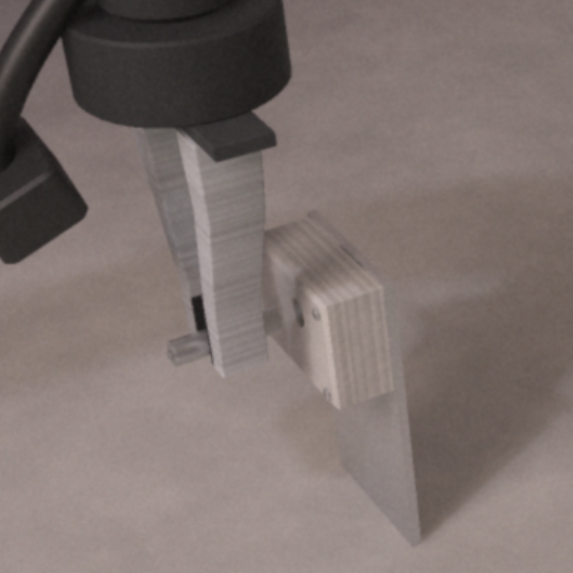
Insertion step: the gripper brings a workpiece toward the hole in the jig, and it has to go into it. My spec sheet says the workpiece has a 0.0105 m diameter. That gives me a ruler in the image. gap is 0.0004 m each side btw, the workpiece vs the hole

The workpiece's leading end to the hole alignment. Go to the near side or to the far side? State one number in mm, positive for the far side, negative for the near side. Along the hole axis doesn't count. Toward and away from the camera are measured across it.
0
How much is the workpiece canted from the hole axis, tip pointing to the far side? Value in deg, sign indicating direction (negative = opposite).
0
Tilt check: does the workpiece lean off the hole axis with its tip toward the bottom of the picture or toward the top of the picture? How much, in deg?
0°
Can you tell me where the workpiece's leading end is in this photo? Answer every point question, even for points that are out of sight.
(278, 318)
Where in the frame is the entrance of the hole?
(297, 312)
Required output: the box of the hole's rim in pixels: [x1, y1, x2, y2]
[291, 298, 303, 325]
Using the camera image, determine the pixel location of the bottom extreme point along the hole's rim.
(301, 325)
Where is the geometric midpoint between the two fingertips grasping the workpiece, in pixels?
(229, 350)
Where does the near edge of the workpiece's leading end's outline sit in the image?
(282, 317)
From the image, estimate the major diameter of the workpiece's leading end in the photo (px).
25
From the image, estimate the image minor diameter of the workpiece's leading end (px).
7
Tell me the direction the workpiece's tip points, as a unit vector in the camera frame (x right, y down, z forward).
[0.81, -0.31, 0.50]
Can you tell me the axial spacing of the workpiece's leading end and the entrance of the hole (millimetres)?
8
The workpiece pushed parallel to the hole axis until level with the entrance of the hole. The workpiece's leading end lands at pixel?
(297, 312)
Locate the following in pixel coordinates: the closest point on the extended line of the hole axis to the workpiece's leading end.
(278, 318)
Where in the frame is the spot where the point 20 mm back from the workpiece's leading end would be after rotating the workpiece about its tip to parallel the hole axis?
(230, 334)
